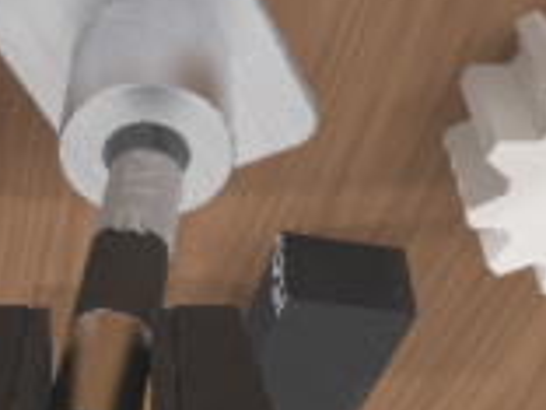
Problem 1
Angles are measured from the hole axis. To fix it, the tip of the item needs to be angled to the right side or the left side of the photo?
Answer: It needs to be angled to the left side.
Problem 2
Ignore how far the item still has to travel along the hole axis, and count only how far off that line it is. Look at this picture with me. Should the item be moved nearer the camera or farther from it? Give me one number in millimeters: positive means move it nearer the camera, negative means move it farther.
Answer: -5 mm
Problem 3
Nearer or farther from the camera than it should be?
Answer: nearer
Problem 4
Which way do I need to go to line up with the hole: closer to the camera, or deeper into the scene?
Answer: Deeper into the scene.
